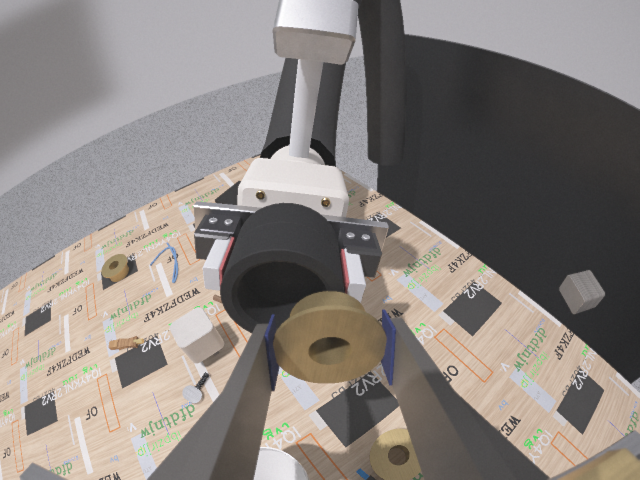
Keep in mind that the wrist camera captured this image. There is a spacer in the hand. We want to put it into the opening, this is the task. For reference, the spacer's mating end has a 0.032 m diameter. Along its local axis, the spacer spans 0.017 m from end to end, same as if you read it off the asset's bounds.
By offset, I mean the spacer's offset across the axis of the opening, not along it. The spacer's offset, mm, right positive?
19.1 mm
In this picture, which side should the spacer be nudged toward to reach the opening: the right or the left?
It should be nudged toward the left.
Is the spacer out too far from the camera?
Yes
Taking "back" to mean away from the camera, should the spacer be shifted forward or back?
forward
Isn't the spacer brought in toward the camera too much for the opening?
No
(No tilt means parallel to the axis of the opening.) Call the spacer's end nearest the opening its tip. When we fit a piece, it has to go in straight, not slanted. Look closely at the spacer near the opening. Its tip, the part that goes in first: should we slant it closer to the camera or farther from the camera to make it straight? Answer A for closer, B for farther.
A
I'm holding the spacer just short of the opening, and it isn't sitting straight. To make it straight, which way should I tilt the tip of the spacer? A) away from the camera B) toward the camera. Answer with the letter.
B
